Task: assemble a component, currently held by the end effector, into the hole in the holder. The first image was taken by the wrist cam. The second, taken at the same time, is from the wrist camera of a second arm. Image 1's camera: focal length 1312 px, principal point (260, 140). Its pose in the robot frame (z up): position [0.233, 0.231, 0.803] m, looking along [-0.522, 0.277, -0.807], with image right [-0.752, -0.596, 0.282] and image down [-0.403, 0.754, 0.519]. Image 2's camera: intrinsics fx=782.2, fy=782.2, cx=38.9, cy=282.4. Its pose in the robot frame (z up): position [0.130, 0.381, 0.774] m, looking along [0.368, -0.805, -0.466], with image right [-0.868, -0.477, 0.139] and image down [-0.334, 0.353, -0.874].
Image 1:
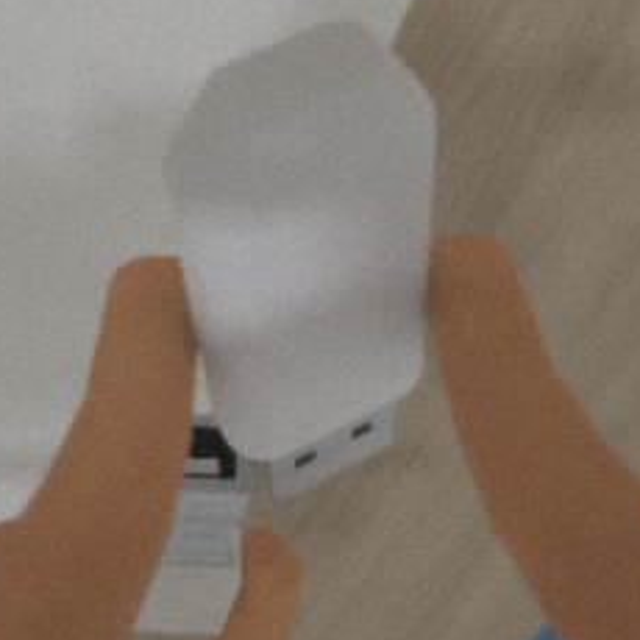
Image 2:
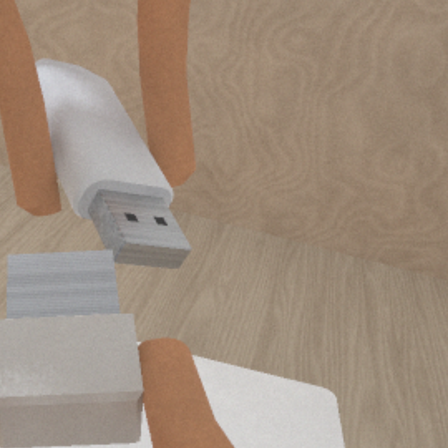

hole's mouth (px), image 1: (164, 449)
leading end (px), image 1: (322, 452)
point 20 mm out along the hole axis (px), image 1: (198, 317)
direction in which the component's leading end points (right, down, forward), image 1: [0.07, 0.63, 0.78]
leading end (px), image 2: (153, 256)
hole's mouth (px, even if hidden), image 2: (60, 271)
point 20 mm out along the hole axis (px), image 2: (56, 185)
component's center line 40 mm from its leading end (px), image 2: (72, 102)
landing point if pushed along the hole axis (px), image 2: (154, 264)
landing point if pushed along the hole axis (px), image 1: (318, 462)
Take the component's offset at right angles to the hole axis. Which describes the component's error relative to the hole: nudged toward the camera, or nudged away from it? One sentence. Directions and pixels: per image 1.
It's nudged away from the camera.
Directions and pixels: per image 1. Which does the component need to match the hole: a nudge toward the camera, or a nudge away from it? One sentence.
It needs a nudge toward the camera.
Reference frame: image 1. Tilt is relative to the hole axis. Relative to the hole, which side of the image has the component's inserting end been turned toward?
Right
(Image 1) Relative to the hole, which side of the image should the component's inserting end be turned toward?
Left
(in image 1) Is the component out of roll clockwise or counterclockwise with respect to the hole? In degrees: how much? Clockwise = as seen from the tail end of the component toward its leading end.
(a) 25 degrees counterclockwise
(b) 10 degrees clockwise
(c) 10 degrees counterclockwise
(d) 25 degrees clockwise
a
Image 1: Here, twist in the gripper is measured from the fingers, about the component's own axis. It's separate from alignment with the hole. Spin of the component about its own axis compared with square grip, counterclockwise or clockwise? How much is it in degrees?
counterclockwise, 25 degrees
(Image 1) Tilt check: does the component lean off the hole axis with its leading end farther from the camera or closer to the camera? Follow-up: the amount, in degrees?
farther, 8 degrees
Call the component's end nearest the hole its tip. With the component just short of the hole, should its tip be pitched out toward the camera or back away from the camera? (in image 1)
Out toward the camera
